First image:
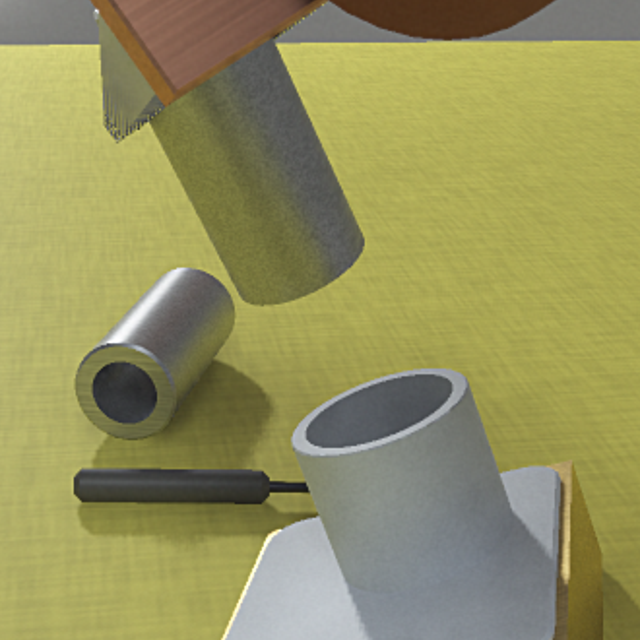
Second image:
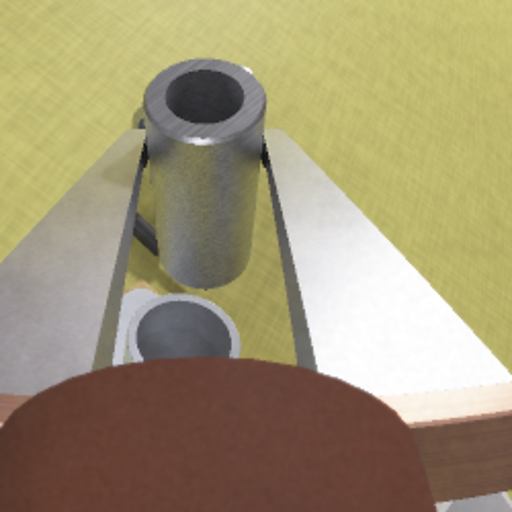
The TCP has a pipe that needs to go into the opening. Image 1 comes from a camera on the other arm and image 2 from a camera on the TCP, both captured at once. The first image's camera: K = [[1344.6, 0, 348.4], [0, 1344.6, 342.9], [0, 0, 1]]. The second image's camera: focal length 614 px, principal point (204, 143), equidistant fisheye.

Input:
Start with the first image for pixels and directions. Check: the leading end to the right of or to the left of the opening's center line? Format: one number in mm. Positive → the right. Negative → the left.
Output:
-4.9

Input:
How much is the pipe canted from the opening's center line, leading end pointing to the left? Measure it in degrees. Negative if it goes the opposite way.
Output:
-5

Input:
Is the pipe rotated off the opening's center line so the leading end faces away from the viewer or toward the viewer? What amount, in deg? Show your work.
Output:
If it were straight, the pipe would be seen about 77° from end-on
It's seen about 65° from end-on
Its back end leans 77 - 65 = 12° toward the viewer, so its leading end points away from the viewer
Answer: away, 12°

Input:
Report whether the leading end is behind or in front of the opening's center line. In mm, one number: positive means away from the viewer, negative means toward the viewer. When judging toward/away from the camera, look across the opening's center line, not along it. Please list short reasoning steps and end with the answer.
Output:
The first image: leading end at (301, 265), opening at (378, 409)
The second image: leading end at (204, 248), opening at (184, 339)
Let g be the gap along the axis, d the offset away from the first image's camera, and s the offset to the right in the first image
s ≈ -4.9 mm
In the first image it looks 35.9 mm out along the axis: 0.94 g + 0.35 d = 35.9
In the second image it looks 30.6 mm out along the axis: 0.54 g + 0.81 d - 0.21 s = 30.6
Solving: g = 32.7 mm, d = 14.7 mm
Answer: 14.7
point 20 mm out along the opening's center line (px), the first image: (348, 327)
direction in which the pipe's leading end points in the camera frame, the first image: [0.38, 0.79, 0.48]
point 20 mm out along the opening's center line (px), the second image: (192, 307)
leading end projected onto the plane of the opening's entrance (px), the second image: (189, 305)
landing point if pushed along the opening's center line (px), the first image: (350, 396)

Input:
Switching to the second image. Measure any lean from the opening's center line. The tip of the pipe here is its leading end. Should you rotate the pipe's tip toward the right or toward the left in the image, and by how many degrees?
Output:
Toward the left, 8°

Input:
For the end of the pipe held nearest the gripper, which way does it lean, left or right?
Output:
left
